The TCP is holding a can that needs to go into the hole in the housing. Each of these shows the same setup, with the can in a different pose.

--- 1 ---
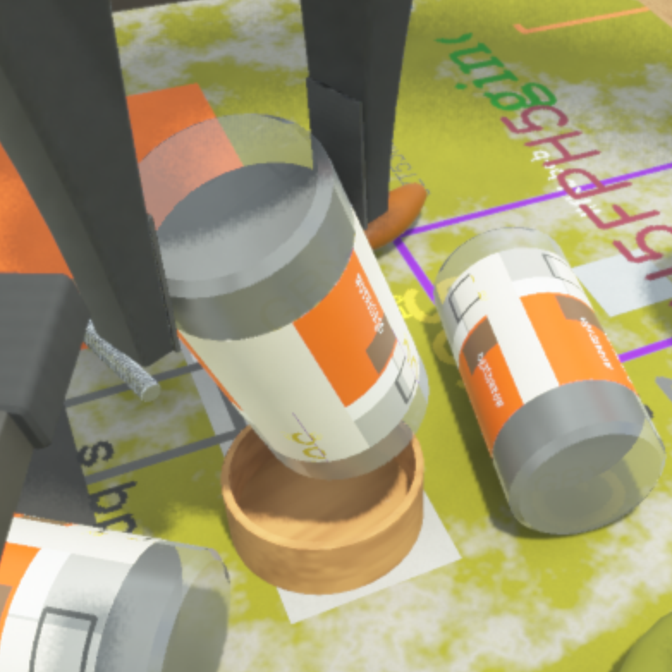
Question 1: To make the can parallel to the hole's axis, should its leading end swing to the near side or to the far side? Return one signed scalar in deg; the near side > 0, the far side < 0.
14
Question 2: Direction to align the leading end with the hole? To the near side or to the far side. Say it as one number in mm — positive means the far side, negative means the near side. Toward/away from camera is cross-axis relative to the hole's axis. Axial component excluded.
-4
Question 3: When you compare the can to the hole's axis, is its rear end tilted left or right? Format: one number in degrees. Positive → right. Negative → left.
-14
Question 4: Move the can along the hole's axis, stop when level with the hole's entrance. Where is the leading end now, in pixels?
(350, 451)

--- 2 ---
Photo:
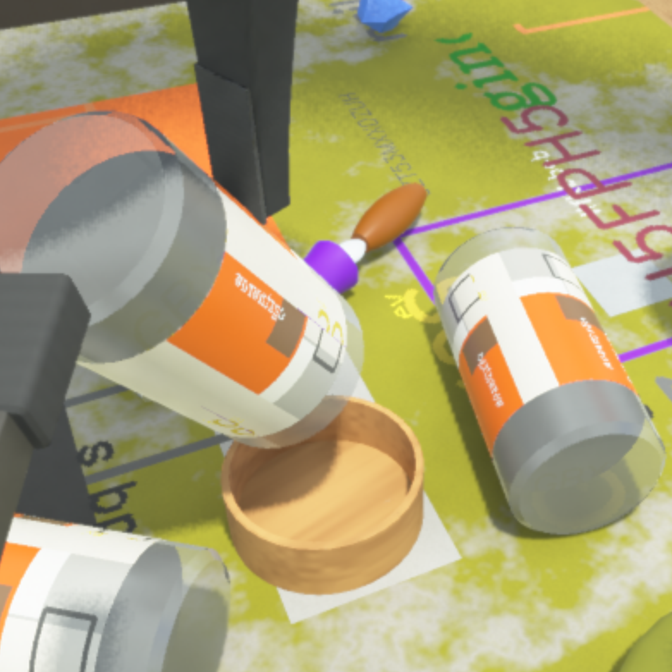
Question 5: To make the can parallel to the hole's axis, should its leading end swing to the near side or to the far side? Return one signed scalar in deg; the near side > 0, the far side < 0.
24
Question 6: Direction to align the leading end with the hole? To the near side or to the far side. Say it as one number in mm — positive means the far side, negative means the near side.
-7
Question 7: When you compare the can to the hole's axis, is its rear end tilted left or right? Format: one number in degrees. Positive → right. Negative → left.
-23
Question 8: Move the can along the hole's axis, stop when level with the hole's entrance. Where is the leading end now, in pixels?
(294, 446)

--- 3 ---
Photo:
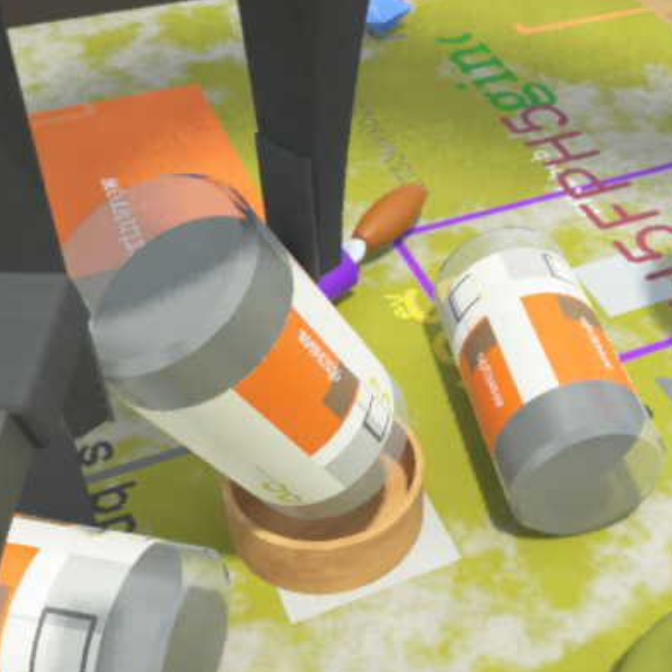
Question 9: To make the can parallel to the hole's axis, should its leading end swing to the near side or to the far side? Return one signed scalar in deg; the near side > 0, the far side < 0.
16
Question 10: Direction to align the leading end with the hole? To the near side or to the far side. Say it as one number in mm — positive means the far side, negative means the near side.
3
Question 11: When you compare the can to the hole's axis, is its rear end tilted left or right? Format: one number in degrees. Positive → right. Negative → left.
-21
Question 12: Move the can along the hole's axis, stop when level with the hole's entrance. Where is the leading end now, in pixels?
(332, 473)

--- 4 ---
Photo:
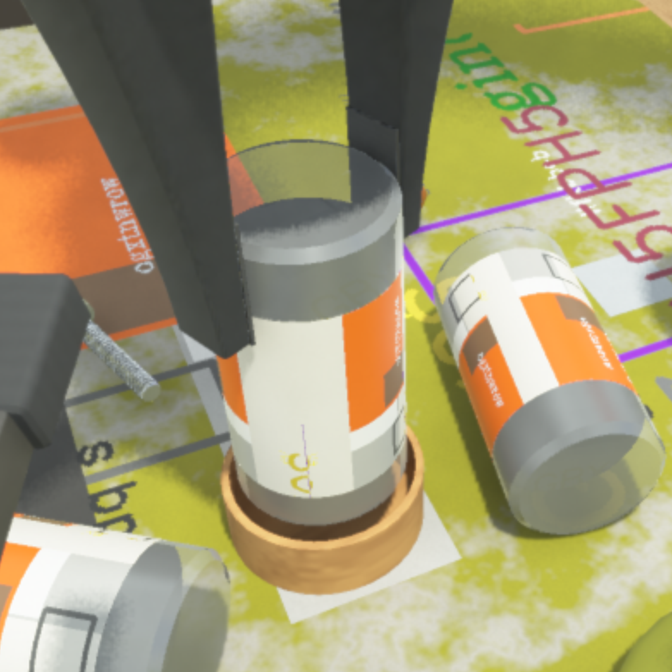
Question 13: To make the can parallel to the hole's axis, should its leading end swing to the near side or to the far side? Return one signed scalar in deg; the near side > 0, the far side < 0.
0
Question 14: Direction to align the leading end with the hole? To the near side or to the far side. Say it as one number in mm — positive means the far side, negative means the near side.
0
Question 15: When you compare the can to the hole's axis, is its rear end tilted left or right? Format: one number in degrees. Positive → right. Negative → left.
0
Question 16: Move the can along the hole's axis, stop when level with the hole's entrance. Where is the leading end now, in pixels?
(323, 465)

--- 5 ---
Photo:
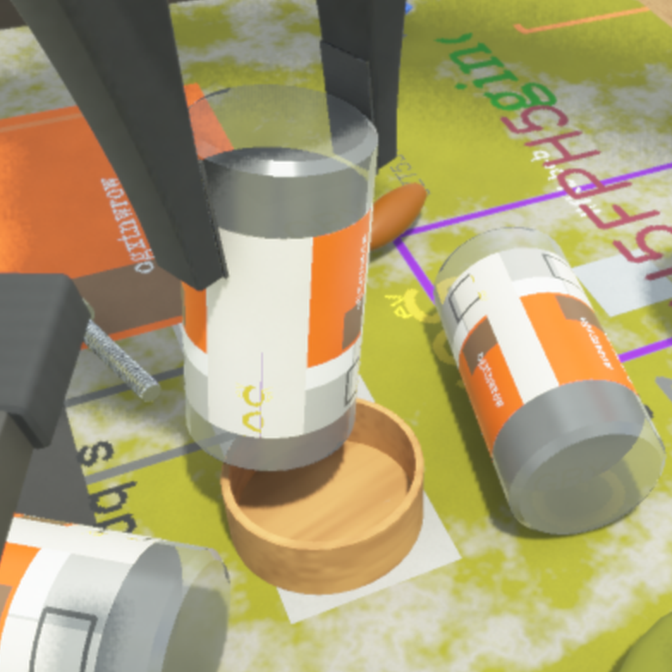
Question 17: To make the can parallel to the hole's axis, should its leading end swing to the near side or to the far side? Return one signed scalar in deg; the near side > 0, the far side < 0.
-6
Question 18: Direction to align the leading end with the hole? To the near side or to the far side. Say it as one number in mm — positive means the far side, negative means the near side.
-12
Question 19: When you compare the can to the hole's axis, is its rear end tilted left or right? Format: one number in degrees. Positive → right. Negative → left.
7
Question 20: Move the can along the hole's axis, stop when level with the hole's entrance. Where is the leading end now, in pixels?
(273, 433)

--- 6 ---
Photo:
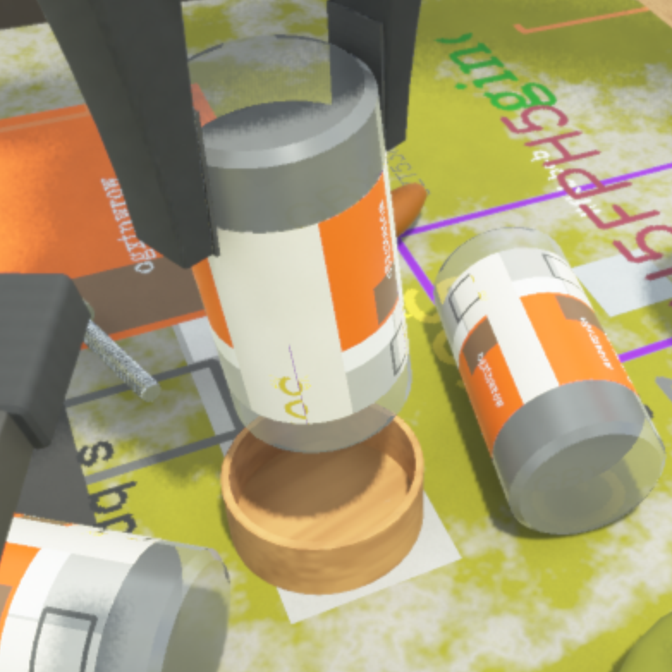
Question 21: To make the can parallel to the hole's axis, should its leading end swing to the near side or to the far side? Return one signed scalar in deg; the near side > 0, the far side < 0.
3
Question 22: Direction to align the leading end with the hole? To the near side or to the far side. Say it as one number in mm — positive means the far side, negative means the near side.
-2
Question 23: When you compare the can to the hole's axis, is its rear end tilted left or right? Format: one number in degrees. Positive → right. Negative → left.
-4
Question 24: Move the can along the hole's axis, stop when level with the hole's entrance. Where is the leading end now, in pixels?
(330, 458)

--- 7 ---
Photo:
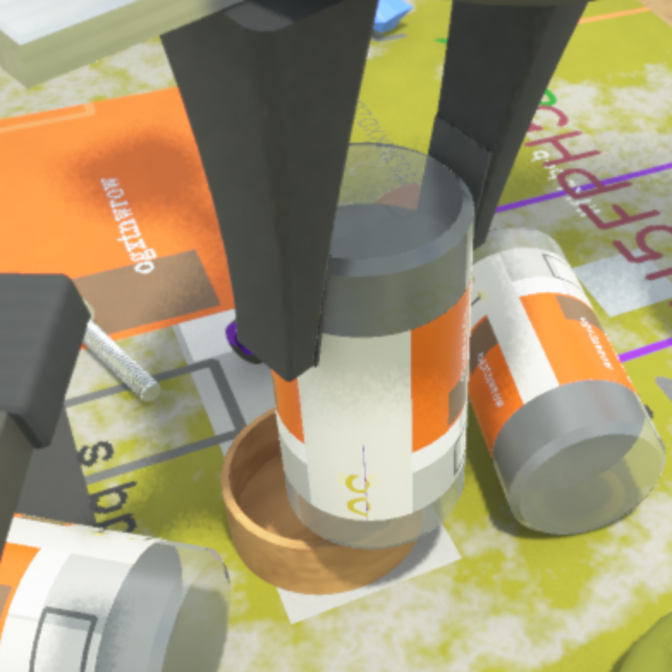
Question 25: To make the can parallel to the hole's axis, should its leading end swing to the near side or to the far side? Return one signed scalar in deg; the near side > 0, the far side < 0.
0
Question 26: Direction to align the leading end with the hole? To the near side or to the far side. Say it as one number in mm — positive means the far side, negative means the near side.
13
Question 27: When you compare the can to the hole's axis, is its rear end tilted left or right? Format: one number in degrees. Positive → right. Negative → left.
0
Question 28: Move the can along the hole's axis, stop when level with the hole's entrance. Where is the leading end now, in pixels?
(377, 504)

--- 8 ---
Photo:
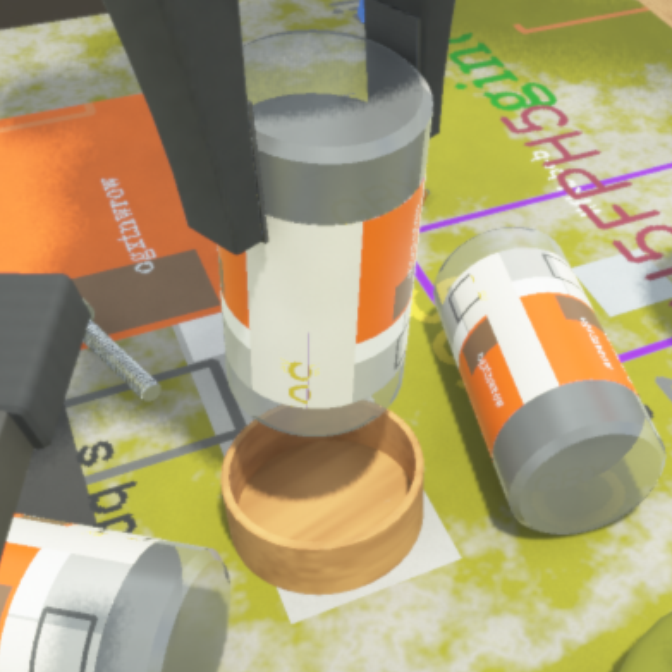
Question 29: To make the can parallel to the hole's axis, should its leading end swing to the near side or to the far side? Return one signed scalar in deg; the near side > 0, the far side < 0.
5
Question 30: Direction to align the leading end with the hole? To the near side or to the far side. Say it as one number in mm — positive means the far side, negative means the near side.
-8
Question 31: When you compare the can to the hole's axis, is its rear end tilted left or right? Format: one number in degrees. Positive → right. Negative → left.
4
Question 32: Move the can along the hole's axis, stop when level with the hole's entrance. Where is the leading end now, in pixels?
(322, 440)
